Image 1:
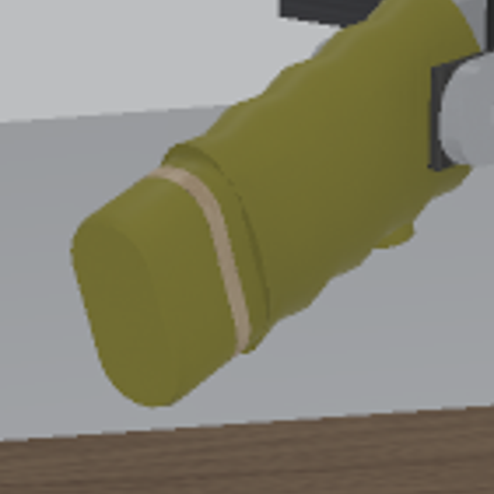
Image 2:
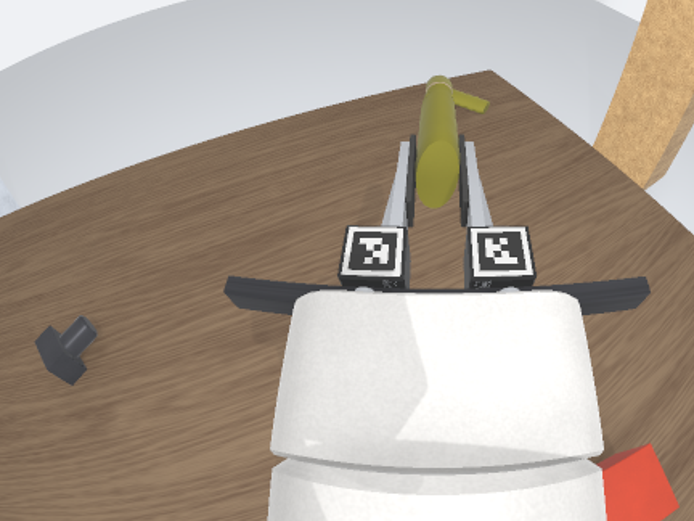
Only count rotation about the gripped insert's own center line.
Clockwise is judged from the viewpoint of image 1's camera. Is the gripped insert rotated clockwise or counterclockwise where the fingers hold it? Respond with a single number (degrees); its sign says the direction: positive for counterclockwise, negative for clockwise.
7
